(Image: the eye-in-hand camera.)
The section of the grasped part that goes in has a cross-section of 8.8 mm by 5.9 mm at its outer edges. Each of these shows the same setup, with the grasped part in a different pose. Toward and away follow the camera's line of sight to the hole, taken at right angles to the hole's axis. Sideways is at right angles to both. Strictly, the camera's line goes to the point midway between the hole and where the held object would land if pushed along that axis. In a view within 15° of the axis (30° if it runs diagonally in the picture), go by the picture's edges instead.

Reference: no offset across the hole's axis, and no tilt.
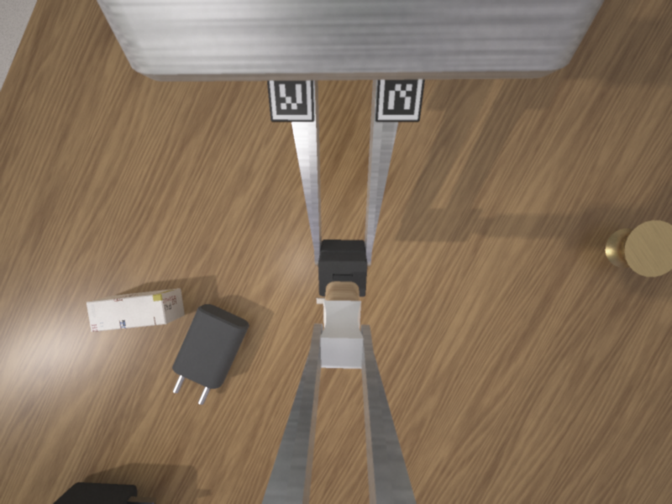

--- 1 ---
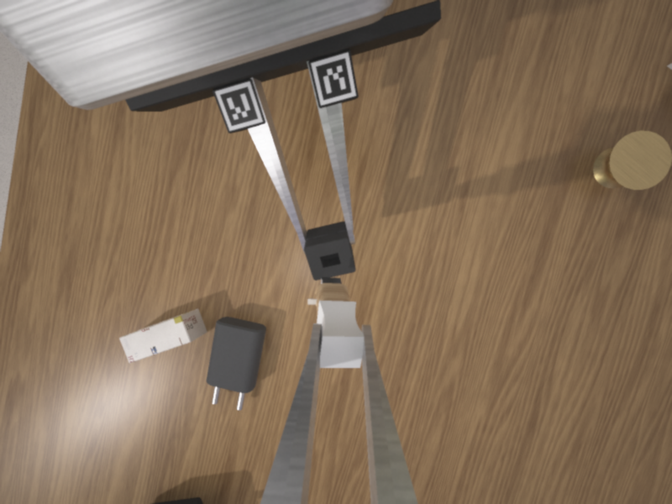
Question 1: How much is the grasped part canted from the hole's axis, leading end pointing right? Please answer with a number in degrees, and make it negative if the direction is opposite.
-5
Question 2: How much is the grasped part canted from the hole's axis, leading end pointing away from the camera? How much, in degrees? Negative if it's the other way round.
1

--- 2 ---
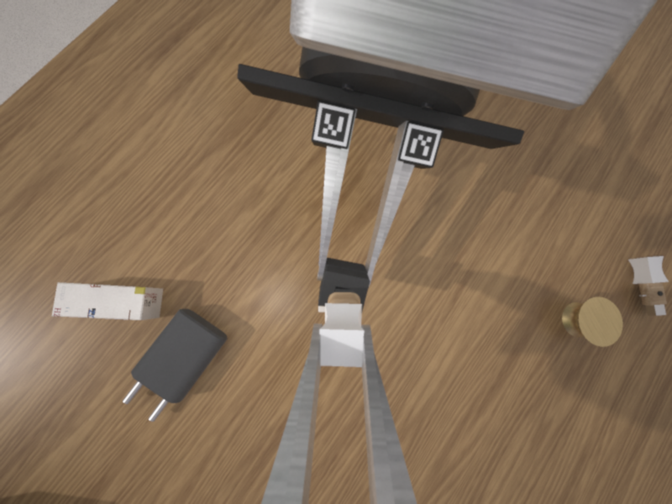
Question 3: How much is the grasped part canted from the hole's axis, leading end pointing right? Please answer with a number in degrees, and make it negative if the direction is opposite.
4
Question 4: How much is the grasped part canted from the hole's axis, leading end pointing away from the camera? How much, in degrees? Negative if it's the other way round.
1

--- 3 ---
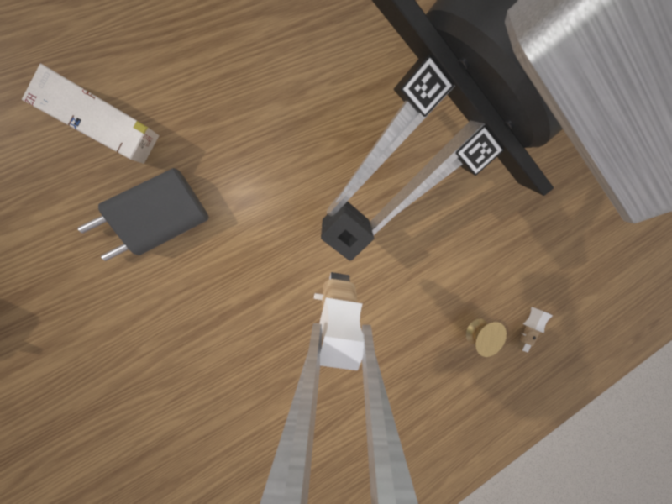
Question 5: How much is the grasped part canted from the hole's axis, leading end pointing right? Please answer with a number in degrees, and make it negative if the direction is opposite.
0
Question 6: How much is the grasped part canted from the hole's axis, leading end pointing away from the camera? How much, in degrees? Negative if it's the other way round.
1

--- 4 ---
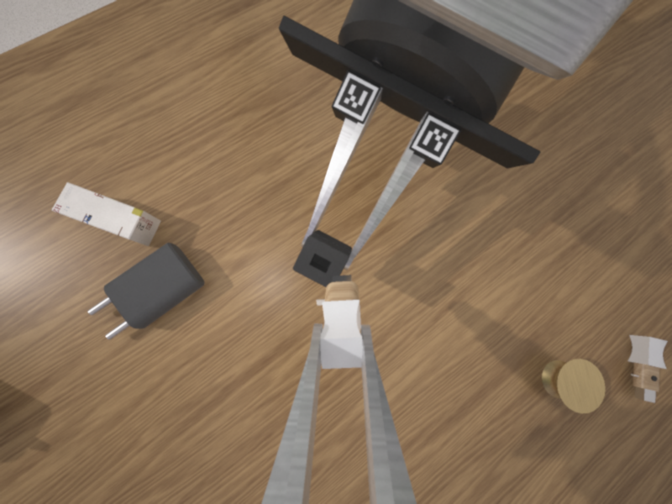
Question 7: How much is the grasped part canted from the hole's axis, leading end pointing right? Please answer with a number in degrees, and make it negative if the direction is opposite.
-11
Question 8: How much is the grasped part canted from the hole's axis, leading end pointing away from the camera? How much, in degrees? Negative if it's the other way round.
-12

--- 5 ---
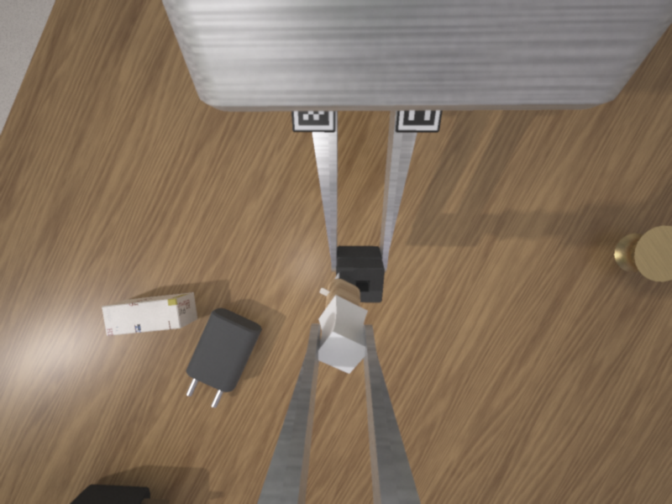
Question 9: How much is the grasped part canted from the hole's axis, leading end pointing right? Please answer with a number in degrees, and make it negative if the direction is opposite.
1
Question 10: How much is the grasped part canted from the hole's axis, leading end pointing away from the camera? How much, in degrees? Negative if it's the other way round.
0

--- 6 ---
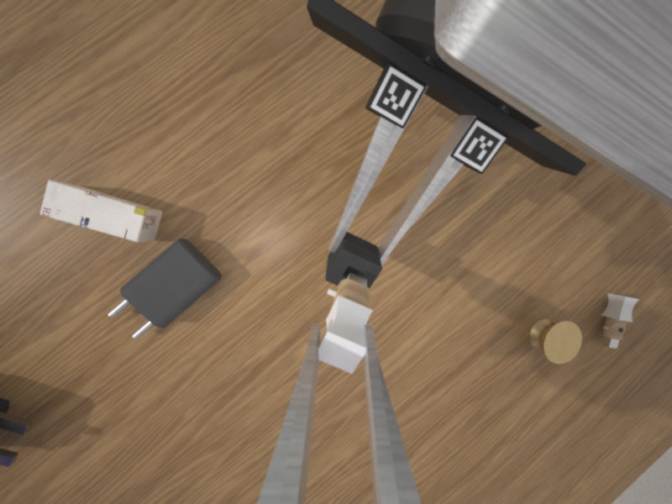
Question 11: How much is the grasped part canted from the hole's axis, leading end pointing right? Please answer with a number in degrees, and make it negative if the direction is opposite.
9

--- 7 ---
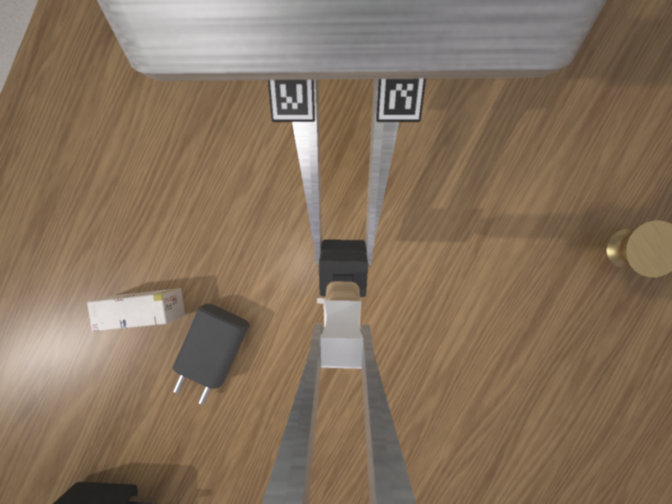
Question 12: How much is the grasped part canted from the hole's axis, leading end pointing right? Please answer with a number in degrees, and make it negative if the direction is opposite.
0
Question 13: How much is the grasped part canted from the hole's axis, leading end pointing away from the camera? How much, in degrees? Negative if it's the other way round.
0
